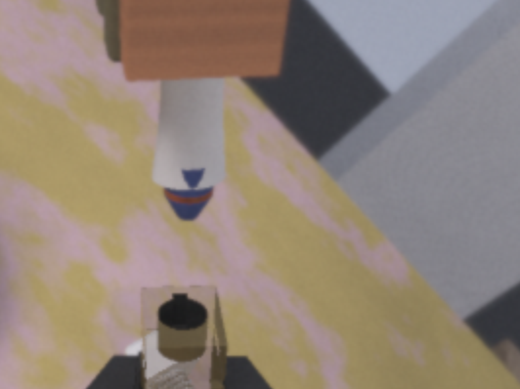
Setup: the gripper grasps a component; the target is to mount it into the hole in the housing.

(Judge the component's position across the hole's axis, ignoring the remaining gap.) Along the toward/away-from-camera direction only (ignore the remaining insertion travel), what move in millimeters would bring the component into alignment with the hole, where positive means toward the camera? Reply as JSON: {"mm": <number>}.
{"mm": 7}
